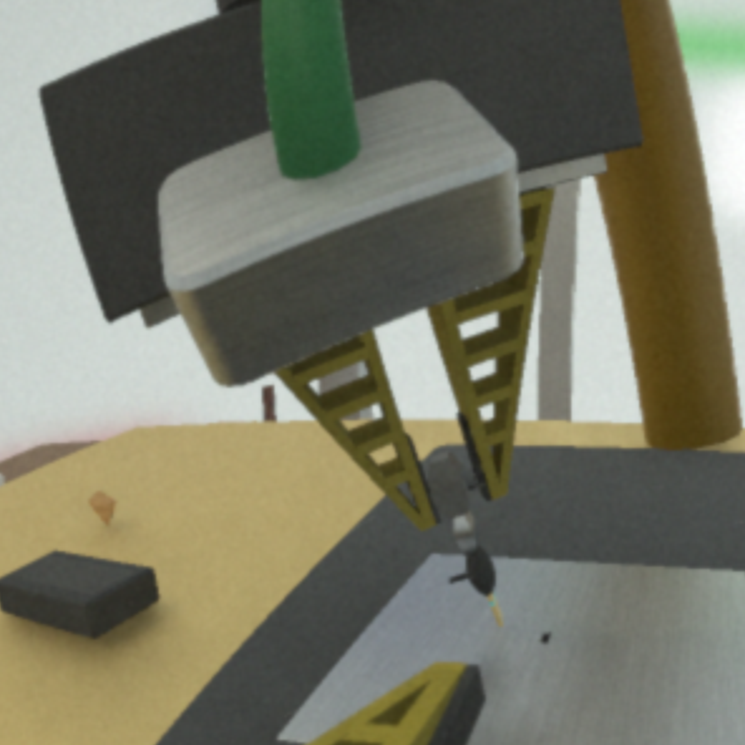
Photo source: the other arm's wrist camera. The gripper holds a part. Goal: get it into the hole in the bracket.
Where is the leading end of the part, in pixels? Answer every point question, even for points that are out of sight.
x=500, y=621
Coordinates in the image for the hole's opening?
x=545, y=637
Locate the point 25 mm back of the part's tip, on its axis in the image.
x=474, y=553
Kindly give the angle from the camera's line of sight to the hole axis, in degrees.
63.4°
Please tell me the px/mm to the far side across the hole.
1.5
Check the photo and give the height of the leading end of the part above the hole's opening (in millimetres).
1.2 mm
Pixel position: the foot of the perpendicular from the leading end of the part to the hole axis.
x=545, y=634
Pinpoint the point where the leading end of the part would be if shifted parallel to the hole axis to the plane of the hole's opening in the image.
x=500, y=625
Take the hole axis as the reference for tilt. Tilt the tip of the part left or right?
Left
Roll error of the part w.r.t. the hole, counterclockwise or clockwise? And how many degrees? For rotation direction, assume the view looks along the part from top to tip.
Can't tell exactly from this view: probably between 21.0° clockwise and 36.0° counterclockwise. A closer look or another angle would help.
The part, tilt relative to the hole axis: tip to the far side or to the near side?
far side
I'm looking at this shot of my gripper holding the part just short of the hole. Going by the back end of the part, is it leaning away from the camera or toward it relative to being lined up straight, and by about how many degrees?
Toward the camera, 5.7°
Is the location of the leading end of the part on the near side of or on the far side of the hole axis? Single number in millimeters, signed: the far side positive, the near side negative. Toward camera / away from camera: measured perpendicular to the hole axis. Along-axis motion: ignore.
+10.1
